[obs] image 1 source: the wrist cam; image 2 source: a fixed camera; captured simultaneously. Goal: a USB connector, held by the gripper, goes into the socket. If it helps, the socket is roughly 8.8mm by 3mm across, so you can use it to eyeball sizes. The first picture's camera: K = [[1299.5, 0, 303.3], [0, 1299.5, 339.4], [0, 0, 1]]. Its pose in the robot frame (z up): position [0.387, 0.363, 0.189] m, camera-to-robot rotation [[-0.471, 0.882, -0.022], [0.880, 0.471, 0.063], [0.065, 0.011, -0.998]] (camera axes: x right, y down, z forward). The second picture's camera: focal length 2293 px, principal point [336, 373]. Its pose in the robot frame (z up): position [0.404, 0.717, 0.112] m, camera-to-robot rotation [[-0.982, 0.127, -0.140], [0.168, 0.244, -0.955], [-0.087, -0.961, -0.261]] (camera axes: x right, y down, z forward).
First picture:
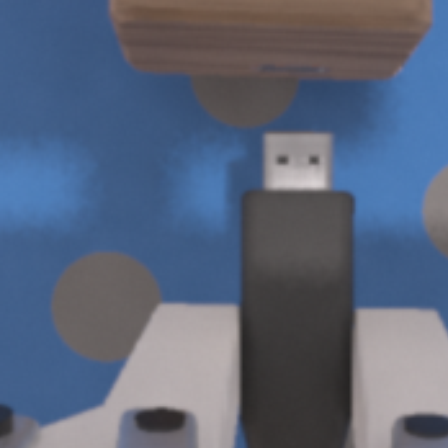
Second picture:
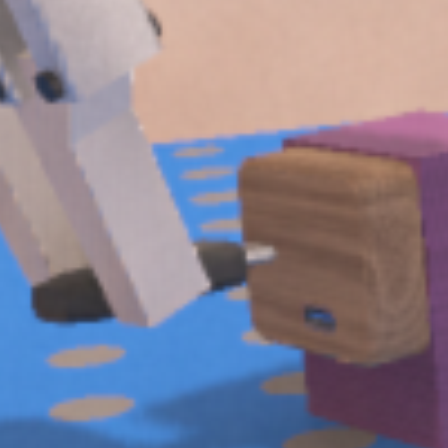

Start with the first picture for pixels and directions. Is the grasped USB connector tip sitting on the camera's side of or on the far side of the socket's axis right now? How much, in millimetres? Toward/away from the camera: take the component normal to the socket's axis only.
13 mm to the camera's side

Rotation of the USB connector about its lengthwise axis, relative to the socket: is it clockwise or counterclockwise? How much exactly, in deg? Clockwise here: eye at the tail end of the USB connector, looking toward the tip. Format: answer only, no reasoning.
3° counterclockwise
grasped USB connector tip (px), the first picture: [298, 133]
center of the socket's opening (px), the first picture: [290, 68]
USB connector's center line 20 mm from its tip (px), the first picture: [296, 303]
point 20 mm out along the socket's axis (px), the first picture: [287, 226]
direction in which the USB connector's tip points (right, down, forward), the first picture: [0.01, -1.00, -0.02]
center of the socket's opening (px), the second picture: [317, 317]
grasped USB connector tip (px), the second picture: [261, 252]
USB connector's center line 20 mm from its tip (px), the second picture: [156, 278]
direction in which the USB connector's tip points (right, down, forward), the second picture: [0.79, -0.23, 0.56]
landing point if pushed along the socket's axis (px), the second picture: [312, 240]
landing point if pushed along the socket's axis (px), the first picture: [300, 47]
